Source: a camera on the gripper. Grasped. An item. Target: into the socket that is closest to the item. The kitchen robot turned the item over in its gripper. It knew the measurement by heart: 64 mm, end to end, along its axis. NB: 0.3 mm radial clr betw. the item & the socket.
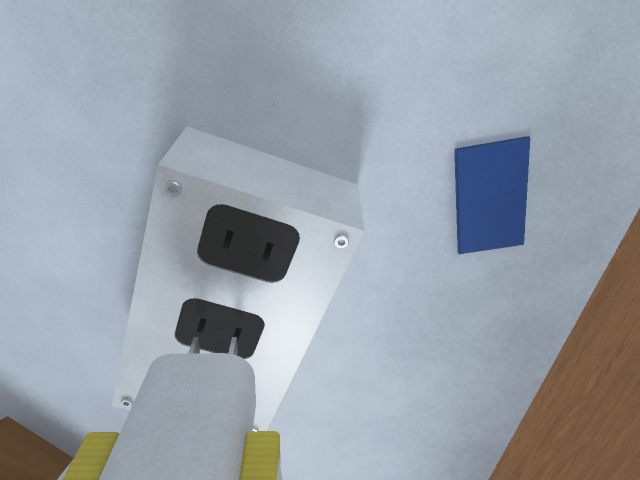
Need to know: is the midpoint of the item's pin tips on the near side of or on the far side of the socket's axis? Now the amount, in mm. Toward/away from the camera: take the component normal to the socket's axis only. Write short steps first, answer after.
Tip at [216, 343], socket at [219, 330]
Gap along the axis ≈ 7.8 mm
Pushed straight in, it lands at [220, 327]
Its miss has a component of 2.7 px to the near side
Scale that way ≈ 2.08 px/mm
Offset = 2.7 / 2.08 = 1.3 mm
Answer: 1.3 mm to the near side
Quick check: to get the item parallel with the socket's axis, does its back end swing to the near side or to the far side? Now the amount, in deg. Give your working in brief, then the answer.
If it were straight, the item would be seen about 47° from end-on
It's seen about 40° from end-on
Its back end leans 47 - 40 = 7° to the near side, so its tip points to the far side
Answer: 7° to the far side
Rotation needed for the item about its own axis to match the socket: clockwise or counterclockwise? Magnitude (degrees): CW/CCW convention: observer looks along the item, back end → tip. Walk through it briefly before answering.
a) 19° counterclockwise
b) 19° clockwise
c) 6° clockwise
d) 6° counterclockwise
Across its tip, its midline runs from [194, 343] to [237, 343]
Matched to the socket, that would run from [195, 338] to [236, 349]
So it's rolled about 19° counterclockwise
Answer: b
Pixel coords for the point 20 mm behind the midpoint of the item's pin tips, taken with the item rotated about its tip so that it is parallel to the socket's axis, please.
[203, 392]
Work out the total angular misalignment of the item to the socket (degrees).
7
